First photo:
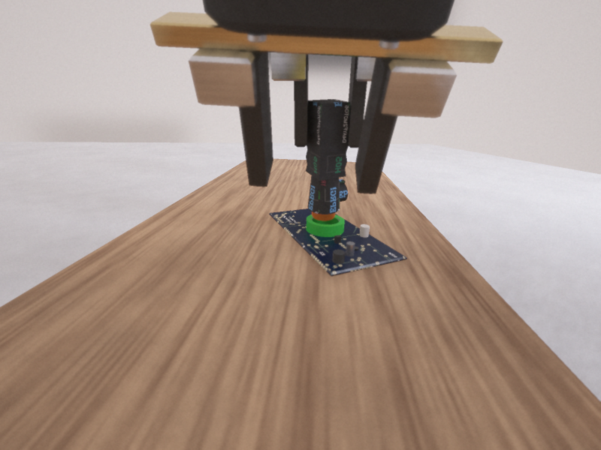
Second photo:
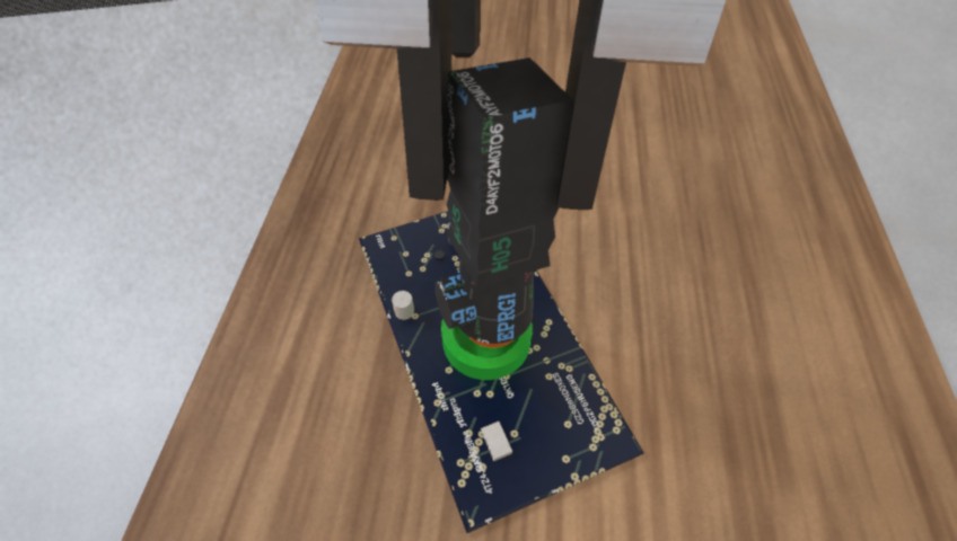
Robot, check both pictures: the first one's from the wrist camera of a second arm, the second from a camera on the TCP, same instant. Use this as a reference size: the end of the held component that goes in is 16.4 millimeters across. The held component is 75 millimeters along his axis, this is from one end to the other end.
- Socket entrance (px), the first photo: [325, 219]
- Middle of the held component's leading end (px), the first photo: [323, 215]
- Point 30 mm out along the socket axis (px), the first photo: [328, 177]
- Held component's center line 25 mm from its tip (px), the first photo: [324, 182]
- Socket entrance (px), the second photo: [486, 326]
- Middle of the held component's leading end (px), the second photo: [491, 325]
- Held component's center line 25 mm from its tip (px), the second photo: [496, 265]
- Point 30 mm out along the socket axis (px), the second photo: [487, 267]
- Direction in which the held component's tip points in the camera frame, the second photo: [-0.03, 0.69, 0.73]
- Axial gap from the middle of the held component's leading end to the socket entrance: 2.5 mm
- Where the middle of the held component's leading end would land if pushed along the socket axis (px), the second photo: [491, 329]
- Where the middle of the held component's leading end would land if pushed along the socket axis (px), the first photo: [323, 218]
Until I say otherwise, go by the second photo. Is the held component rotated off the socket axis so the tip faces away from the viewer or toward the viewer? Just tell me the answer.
Toward
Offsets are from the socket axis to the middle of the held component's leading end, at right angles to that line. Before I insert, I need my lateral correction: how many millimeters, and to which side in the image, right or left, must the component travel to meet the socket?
1.5 mm, left
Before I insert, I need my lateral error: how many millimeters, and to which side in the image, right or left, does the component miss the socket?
1.5 mm, right
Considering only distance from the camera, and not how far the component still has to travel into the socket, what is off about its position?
It is too close to the camera
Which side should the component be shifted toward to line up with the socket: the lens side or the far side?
the far side
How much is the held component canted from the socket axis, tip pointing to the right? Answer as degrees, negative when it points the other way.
-2
